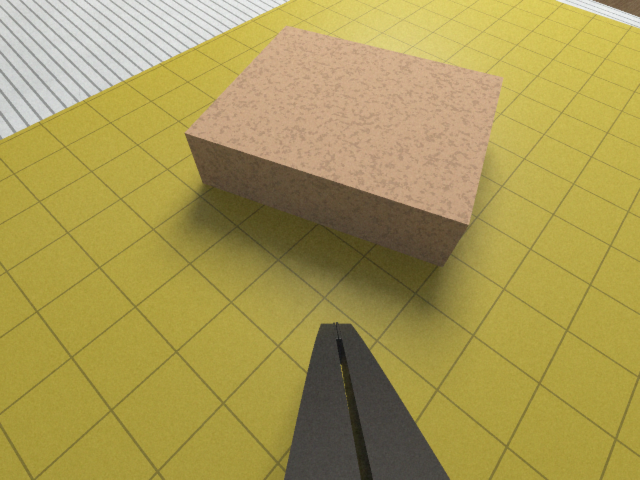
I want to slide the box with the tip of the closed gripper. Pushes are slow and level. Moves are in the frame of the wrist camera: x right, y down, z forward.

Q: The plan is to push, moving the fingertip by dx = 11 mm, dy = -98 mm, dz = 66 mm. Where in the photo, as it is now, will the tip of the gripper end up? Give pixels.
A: (349, 137)

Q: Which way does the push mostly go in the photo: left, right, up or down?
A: up

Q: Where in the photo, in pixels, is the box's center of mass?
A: (353, 130)

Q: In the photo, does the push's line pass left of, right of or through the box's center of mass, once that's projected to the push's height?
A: Through it

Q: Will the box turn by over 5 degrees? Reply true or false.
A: false
